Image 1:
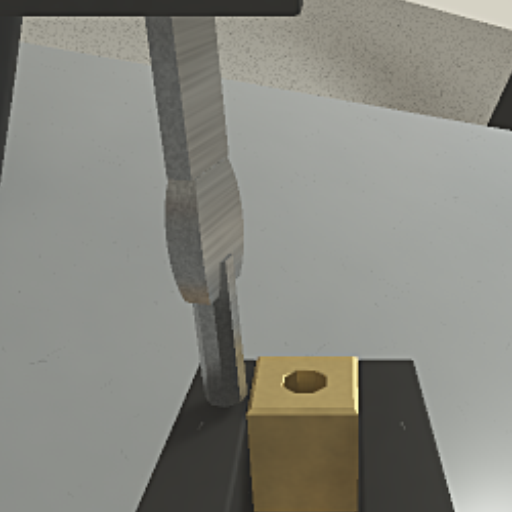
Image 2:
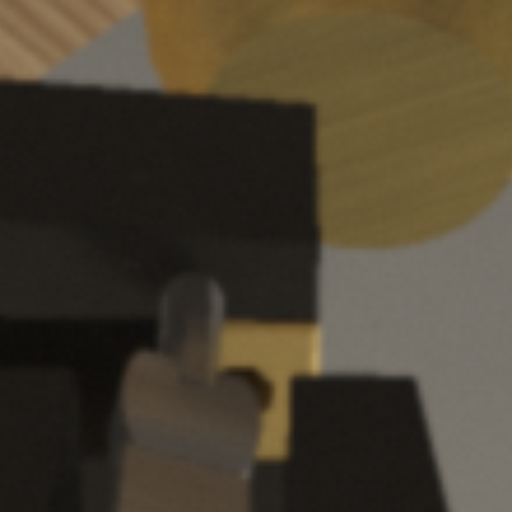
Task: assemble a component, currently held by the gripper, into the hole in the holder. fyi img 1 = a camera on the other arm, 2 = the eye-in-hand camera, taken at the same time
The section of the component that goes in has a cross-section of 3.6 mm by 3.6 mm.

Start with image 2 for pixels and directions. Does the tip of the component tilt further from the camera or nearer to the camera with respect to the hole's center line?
further
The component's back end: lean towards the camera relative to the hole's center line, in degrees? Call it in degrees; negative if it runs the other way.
2
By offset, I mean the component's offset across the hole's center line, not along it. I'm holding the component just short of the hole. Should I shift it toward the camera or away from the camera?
I should shift it away from the camera.
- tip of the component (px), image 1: [226, 396]
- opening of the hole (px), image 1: [304, 381]
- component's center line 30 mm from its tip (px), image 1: [185, 51]
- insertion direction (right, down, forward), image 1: [0.00, 0.86, 0.52]
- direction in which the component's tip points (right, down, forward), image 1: [0.03, 0.87, 0.50]
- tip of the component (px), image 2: [192, 297]
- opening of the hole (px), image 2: [240, 394]
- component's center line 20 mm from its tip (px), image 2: [183, 464]
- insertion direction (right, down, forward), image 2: [0.02, -0.51, 0.86]
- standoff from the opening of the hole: 0 mm
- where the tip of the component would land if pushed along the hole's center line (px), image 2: [192, 296]
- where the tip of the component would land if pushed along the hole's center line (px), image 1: [226, 398]
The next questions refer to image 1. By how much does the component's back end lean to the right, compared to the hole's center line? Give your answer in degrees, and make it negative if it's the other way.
-2
